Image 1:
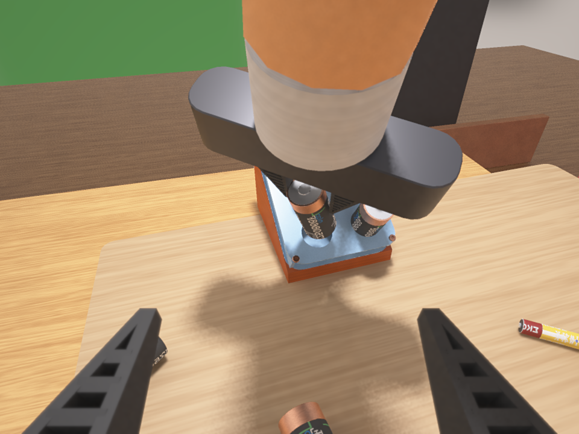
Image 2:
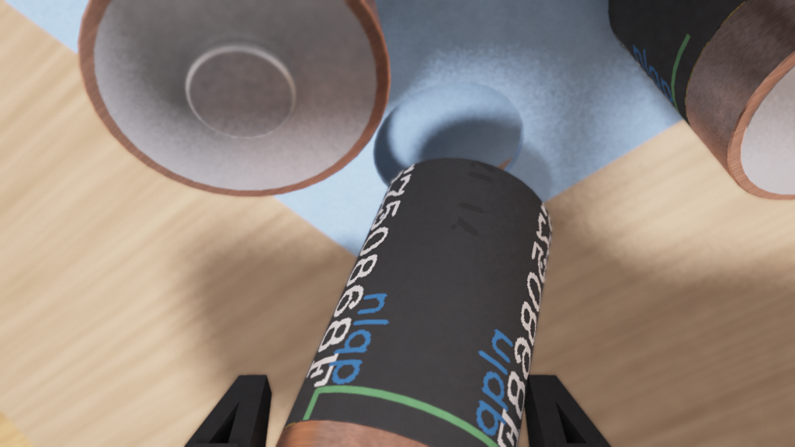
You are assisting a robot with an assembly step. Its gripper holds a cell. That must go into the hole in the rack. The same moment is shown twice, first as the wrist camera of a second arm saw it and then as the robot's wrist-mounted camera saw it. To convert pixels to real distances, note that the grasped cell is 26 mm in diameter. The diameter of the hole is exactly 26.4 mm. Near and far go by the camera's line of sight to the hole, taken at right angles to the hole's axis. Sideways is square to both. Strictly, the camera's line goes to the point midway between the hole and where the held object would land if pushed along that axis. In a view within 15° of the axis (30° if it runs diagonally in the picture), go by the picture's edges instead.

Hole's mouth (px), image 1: (316, 232)
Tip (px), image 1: (320, 224)
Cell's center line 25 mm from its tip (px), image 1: (313, 208)
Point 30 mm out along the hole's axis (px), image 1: (324, 218)
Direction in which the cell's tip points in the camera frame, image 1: [0.28, 0.49, 0.83]
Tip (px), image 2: (465, 221)
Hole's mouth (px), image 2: (448, 148)
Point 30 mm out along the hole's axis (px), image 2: (491, 281)
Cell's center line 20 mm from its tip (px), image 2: (433, 329)
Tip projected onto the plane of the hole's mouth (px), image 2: (443, 152)
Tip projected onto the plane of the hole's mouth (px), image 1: (315, 232)
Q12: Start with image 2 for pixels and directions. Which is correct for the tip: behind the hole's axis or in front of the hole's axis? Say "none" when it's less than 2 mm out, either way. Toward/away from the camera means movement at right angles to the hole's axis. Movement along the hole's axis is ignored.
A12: none
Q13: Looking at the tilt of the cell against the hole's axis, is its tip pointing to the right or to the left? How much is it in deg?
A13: 24 degrees right
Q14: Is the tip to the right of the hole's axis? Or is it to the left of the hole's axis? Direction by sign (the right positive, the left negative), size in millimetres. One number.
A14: -1.0
